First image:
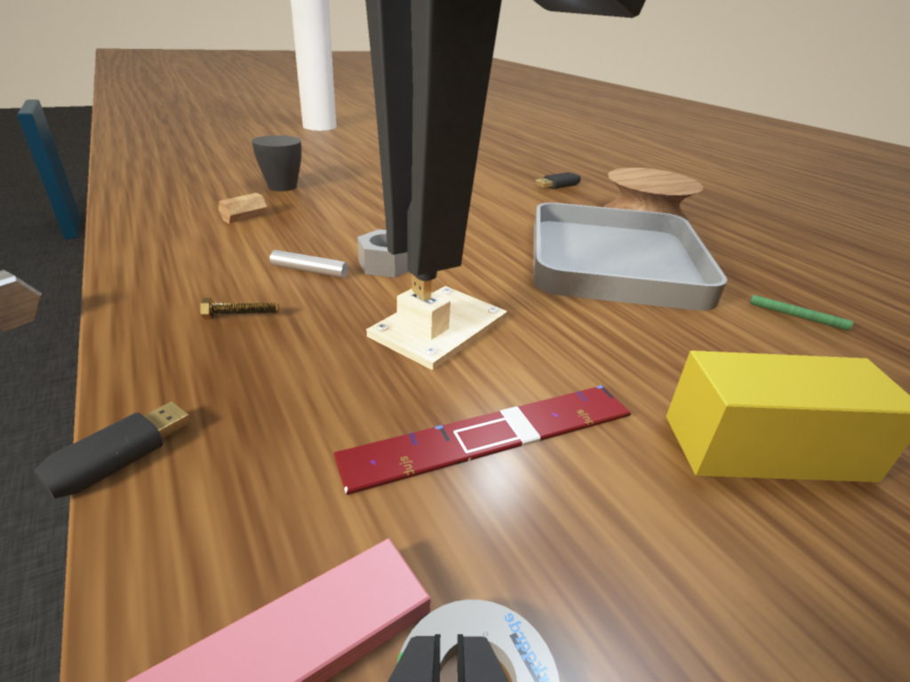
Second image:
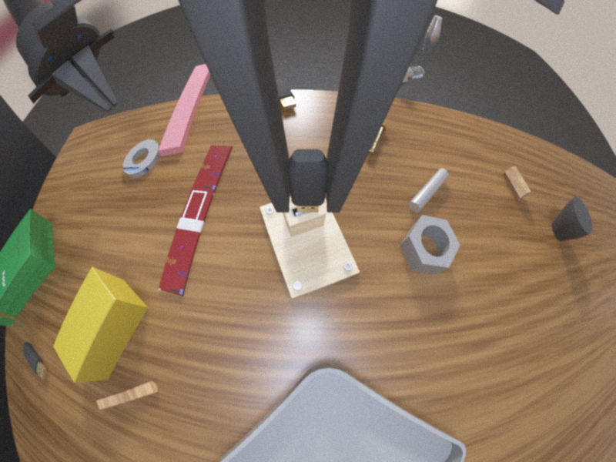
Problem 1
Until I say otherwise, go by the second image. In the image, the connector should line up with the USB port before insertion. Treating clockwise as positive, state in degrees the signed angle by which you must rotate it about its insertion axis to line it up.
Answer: -21°
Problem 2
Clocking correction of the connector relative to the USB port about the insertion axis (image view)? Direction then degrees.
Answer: CCW 21 deg
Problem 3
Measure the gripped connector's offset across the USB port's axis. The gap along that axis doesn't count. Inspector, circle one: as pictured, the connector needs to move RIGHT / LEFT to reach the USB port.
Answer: Left
